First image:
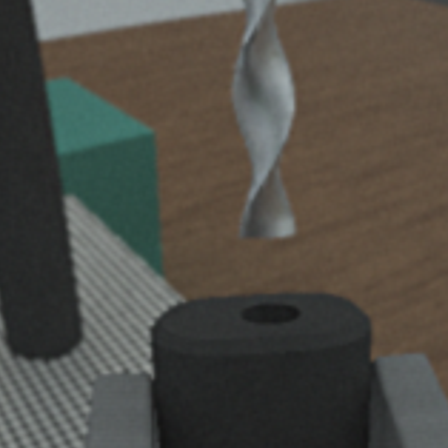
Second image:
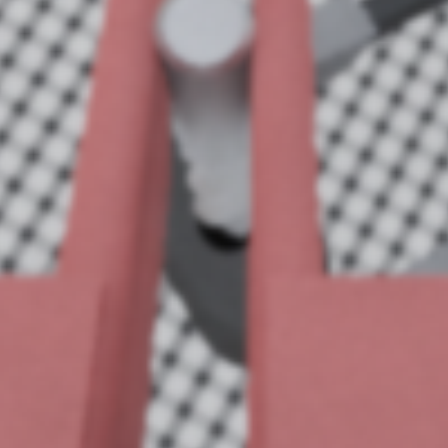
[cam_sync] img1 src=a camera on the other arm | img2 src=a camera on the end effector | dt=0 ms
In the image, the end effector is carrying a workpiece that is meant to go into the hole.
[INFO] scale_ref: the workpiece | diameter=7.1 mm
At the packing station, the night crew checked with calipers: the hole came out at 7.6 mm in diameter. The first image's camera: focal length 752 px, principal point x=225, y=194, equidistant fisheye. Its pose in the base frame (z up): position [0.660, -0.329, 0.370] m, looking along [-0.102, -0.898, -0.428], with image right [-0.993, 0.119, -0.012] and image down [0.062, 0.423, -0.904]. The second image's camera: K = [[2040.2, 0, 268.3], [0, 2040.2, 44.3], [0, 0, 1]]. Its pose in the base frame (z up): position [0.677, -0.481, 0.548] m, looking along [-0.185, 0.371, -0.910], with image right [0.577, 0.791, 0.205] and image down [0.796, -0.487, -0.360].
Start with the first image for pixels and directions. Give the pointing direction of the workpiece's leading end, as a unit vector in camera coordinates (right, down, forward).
[0.04, 0.98, 0.19]

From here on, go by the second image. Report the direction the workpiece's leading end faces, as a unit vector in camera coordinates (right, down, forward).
[0.00, 0.23, 0.97]

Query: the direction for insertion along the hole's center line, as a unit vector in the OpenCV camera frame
[0.00, 0.23, 0.97]

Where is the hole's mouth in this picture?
x=228, y=221

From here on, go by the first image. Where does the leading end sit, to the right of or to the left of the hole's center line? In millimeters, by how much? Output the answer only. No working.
0 mm

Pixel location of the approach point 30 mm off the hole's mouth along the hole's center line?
x=262, y=66

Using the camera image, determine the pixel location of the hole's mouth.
x=270, y=313

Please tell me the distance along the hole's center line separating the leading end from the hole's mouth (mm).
10

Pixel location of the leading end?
x=267, y=234

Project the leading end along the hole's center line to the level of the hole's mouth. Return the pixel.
x=270, y=313

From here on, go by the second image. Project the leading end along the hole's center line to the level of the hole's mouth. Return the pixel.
x=228, y=222

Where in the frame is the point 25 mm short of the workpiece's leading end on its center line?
x=222, y=173

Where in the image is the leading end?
x=227, y=209

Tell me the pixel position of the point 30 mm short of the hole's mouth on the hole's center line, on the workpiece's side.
x=223, y=180

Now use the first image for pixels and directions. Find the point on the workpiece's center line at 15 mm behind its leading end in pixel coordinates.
x=263, y=109

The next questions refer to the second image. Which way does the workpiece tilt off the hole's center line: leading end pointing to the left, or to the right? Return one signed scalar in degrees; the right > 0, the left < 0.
0
